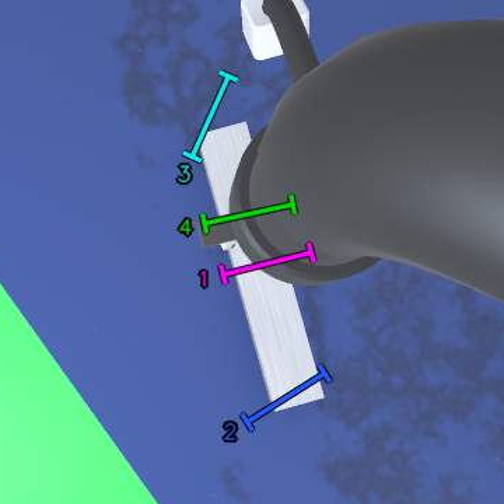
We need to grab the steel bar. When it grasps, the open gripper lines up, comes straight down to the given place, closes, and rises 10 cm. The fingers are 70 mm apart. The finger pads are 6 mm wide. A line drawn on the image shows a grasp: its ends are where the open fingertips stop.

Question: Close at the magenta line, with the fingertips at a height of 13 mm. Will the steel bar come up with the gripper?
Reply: Yes
